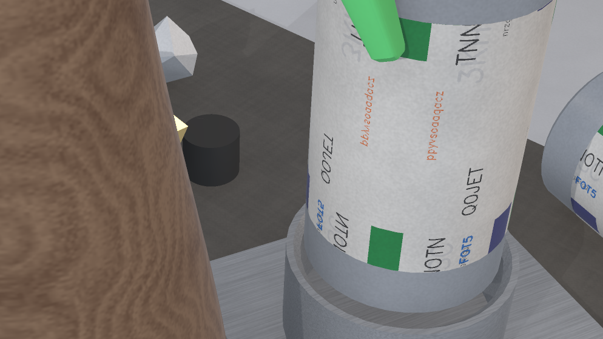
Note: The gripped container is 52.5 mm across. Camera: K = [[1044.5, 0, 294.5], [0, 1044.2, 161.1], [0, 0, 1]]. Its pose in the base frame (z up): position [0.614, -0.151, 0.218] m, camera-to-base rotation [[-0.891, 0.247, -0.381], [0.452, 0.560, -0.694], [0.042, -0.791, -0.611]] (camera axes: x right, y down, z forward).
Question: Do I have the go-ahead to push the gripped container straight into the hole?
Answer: Yes. It's lined up and straight, so push it straight in.
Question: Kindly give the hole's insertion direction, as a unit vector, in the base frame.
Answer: [0.00, 0.00, -1.00]
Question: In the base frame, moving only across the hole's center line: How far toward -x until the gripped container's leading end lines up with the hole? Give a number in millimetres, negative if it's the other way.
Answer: 0.3
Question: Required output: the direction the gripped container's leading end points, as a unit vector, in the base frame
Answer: [0.00, 0.00, -1.00]
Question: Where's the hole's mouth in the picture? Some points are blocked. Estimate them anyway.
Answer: [402, 248]
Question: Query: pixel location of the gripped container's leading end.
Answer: [401, 247]
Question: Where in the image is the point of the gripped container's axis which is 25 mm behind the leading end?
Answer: [411, 173]
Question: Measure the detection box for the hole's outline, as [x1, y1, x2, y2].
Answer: [301, 184, 504, 322]
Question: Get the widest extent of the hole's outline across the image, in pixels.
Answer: 205
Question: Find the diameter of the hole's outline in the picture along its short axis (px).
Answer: 136
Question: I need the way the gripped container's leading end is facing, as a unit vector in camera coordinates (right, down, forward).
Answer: [-0.04, 0.79, 0.61]
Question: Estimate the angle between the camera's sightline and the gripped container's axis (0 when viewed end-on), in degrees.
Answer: 48
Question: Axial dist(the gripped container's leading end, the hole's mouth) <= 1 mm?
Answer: Yes
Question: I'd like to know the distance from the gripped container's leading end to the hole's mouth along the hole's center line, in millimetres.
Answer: 0.3
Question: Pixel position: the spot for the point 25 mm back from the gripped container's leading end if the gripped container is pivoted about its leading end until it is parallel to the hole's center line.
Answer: [411, 174]
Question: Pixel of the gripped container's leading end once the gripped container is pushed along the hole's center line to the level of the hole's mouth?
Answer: [401, 248]
